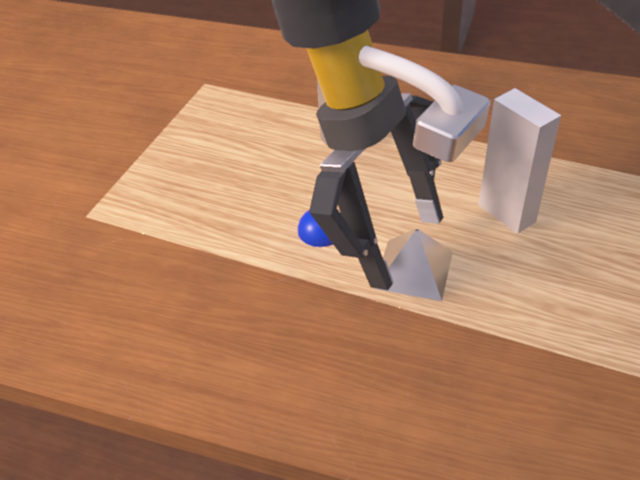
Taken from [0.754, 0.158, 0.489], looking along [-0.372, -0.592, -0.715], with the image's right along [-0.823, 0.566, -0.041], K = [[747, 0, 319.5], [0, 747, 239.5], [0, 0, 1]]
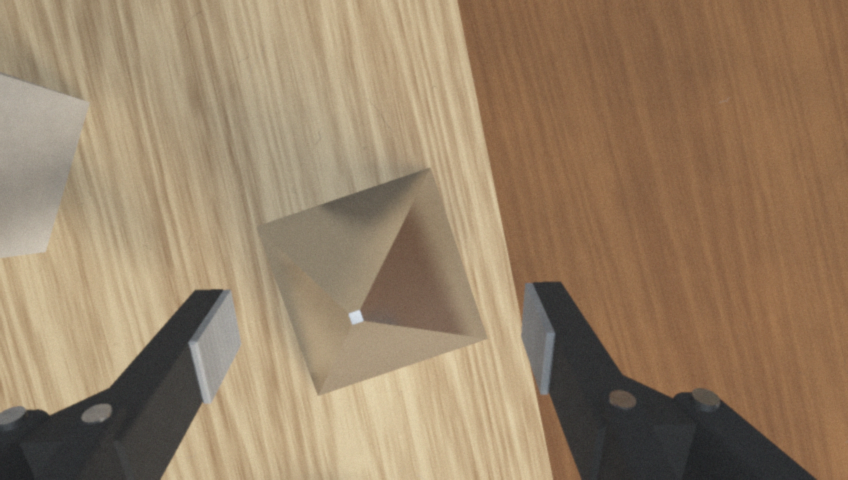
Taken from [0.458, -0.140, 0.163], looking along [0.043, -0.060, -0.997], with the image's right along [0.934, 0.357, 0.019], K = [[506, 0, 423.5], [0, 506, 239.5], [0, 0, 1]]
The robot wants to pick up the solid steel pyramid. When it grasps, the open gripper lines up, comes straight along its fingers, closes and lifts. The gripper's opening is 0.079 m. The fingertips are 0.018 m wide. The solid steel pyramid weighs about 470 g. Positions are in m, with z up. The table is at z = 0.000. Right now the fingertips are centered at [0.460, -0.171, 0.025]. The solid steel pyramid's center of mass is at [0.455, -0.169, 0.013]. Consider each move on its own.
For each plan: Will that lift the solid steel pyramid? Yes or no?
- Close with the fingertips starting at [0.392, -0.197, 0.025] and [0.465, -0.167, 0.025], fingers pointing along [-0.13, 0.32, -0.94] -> No
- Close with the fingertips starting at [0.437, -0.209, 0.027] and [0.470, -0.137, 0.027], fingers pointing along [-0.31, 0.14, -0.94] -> No
